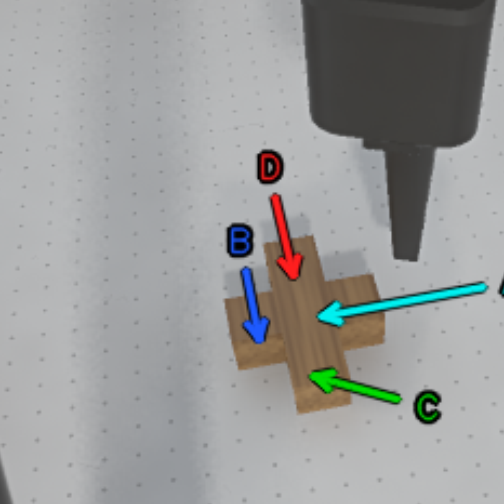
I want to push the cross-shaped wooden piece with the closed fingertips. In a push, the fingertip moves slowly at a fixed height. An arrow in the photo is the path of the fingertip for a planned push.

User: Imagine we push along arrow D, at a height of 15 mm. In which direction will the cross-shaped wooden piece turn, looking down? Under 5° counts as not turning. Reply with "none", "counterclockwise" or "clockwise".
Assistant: none
